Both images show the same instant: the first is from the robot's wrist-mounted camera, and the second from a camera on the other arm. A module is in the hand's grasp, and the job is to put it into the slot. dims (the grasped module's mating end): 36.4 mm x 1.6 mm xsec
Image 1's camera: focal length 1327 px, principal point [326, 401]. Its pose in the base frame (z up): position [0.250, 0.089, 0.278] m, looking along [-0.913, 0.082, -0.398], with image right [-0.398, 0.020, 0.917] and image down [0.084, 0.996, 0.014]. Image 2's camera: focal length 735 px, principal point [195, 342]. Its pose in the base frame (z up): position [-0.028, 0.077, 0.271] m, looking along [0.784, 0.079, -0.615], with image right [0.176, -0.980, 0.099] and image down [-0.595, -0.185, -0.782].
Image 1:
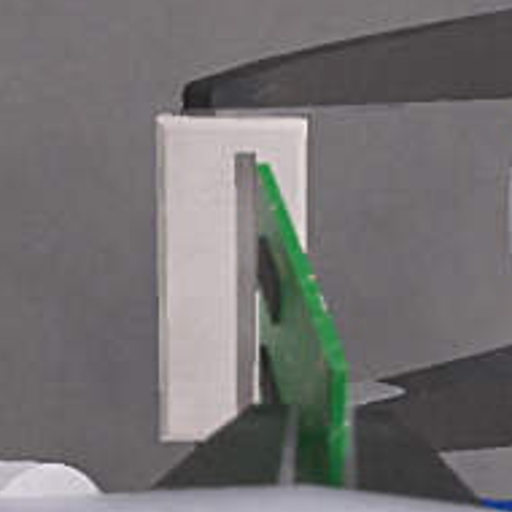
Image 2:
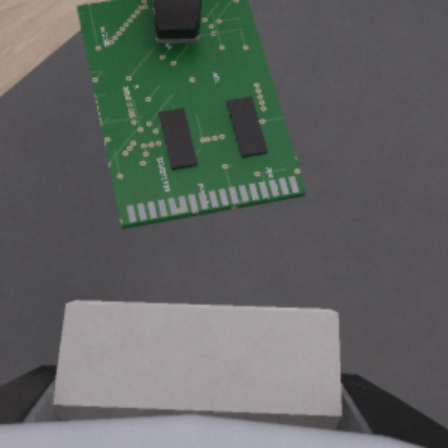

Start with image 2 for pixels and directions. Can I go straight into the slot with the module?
No. Swing the module's back end 15° right and 5° away from the camera, pivoting on its leading end. Move the module 1.4 mm left and 1.7 mm away from the camera. Then slide it straight in.

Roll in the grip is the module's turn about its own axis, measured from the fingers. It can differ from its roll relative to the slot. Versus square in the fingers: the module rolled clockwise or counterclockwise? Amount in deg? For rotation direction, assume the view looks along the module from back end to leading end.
counterclockwise, 1°
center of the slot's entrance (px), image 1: [245, 285]
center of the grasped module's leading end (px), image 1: [262, 301]
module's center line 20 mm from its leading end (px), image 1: [284, 373]
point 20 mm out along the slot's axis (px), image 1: [249, 308]
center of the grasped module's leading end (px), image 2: [214, 211]
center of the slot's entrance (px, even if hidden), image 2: [202, 322]
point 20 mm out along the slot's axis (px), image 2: [206, 229]
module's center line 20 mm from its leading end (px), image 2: [193, 125]
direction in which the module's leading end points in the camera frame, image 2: [0.21, 0.92, -0.32]
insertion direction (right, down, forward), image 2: [-0.05, 0.91, -0.41]
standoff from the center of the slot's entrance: 23.2 mm
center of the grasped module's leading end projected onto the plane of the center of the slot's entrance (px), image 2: [210, 319]
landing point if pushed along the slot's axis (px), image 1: [256, 275]
